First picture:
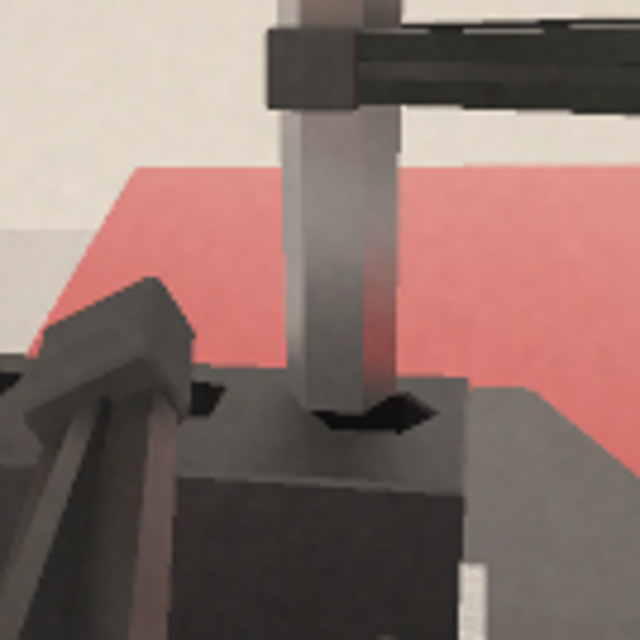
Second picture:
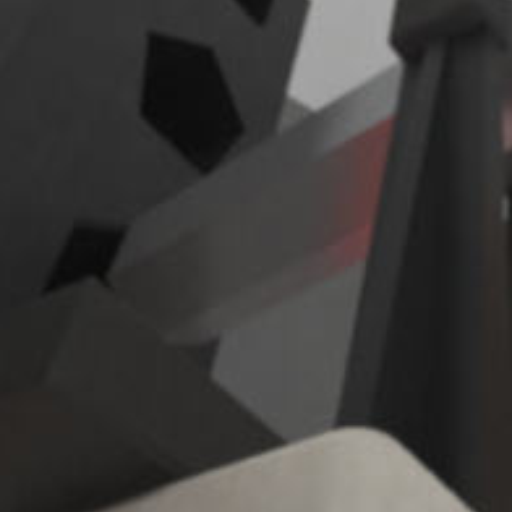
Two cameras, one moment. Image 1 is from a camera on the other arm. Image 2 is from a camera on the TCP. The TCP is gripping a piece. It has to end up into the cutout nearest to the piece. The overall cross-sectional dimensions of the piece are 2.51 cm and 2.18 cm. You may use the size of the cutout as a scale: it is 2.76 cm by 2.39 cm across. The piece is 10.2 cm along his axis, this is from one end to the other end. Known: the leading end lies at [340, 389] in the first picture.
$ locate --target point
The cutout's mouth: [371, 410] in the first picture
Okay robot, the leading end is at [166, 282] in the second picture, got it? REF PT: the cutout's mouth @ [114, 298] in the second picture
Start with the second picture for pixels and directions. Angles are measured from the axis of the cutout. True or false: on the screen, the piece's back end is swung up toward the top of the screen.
True
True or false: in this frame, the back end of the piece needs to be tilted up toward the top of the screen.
False
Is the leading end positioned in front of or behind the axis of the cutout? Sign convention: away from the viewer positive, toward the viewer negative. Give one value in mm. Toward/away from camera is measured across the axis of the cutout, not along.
11
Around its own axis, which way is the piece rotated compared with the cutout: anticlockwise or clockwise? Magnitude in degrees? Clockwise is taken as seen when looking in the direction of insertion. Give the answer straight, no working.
2° clockwise
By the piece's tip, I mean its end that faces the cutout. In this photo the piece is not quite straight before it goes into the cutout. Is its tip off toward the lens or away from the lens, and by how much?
Away from the lens, 5°
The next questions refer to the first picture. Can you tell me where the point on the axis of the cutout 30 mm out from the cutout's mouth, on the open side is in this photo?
[374, 278]
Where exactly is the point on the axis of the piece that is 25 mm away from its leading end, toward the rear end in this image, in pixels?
[340, 288]
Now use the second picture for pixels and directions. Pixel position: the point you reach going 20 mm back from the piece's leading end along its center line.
[247, 237]
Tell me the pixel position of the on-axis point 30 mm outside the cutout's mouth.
[259, 239]
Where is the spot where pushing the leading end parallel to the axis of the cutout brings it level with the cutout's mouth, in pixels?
[159, 285]
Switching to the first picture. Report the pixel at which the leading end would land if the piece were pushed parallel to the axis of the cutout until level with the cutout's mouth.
[340, 395]
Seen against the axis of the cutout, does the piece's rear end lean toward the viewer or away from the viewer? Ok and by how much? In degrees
7° toward
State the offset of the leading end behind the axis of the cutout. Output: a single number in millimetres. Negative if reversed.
9
